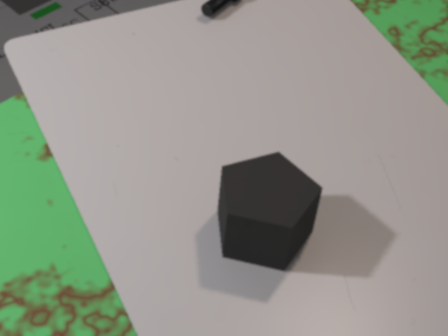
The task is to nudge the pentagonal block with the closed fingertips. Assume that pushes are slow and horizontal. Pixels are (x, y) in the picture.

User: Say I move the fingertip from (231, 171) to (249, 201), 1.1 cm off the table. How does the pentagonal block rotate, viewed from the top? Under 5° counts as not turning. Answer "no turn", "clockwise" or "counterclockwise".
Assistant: no turn

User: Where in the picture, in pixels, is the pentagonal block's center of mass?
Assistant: (264, 211)

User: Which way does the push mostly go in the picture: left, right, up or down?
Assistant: down
